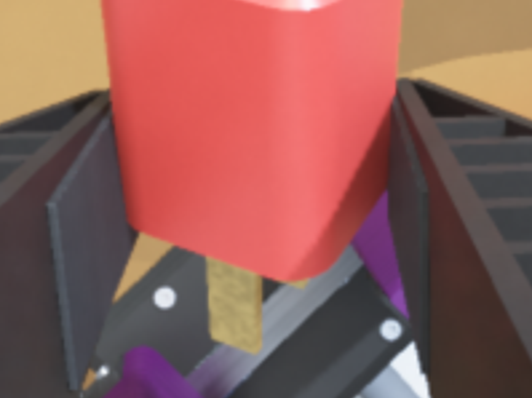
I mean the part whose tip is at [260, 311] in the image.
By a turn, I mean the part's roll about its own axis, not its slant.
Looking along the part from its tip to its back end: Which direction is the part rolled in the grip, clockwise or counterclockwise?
Counterclockwise
